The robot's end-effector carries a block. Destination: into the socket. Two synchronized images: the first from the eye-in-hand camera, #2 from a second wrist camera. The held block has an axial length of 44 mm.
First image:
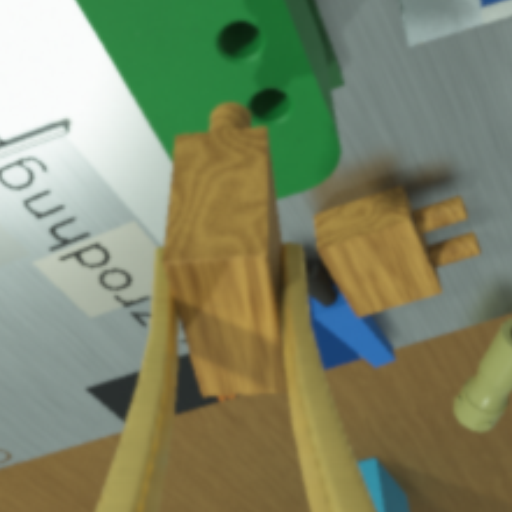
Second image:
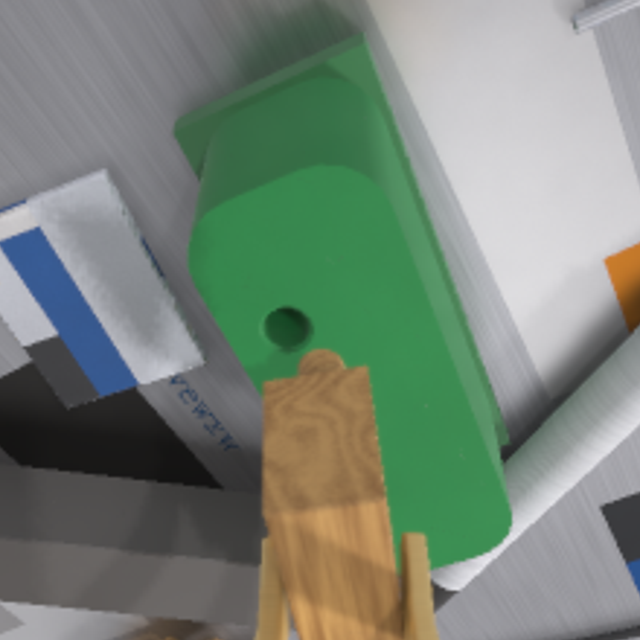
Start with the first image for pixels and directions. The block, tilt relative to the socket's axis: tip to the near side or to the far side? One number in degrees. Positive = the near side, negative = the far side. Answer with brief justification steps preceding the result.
If it were straight, the block would be seen about 40° from end-on
It's seen about 41° from end-on
Its back end leans 41 - 40 = 1° to the far side, so its tip points to the near side
=> 1

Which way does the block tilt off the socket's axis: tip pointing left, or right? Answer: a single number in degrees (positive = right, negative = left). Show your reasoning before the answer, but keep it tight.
Tip at (237, 151)
30 mm back along its center line: (233, 267)
If it were straight, that would be at (241, 265)
The difference has a component of 8.0 px left
At about 5.84 px/mm, that's 8.0 / 5.84 = 1.4 mm
Its back end leans asin(1.4 / 30) = 3° that way, so its tip points right
=> 3

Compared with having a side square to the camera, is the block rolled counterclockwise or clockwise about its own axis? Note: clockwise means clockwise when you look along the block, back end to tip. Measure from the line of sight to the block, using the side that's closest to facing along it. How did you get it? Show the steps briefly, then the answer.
Across its tip, its midline runs from (218, 153) to (255, 149)
Square to the camera, that would run from (218, 151) to (255, 152)
So it's rolled about 9° counterclockwise
=> counterclockwise

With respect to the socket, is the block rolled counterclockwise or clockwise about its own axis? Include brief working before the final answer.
Across its tip, its midline runs from (218, 153) to (255, 149)
Matched to the socket, that would run from (219, 156) to (254, 146)
So it's rolled about 14° clockwise
=> clockwise

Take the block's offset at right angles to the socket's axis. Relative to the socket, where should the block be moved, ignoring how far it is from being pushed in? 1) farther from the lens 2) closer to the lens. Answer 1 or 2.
2

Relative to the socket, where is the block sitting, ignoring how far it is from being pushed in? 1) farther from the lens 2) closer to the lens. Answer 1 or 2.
1

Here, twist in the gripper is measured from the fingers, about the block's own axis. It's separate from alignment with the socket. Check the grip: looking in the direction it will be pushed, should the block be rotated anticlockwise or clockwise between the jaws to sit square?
It should be rotated clockwise between the jaws.

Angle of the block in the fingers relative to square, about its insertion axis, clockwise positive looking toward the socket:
-7°
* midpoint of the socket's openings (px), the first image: (256, 75)
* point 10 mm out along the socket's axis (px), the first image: (258, 105)
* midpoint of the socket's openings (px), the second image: (305, 365)
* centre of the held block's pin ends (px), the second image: (328, 408)
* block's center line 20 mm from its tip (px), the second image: (334, 485)
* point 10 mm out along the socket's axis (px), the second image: (304, 398)
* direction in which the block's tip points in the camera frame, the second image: [-0.04, -0.72, 0.69]
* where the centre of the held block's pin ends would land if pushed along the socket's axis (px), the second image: (328, 344)
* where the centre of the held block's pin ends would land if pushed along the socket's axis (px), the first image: (234, 94)
